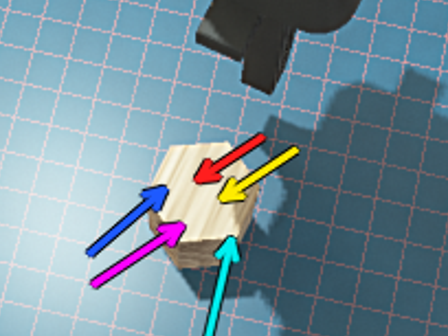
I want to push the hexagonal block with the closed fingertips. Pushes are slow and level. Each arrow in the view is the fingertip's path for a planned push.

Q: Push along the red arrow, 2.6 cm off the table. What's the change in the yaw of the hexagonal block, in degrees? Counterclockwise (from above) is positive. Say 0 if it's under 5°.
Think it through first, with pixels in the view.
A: The push goes from (261, 137) to (198, 179).
In the view, it goes mostly left.
The center of mass is at (201, 208). Projected to the push's height, it's at (202, 203).
The push's line passes above the center of mass.
Pushing left, above the center of mass, turns it counterclockwise.
Answer: 33
